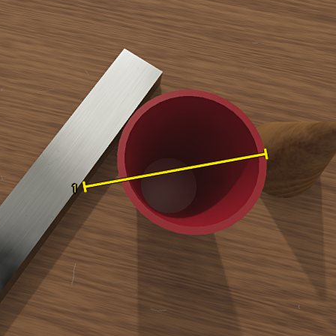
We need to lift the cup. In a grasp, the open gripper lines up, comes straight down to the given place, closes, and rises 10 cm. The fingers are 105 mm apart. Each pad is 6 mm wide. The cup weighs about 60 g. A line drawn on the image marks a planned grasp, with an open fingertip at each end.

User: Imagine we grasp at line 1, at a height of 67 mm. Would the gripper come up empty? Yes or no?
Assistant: No
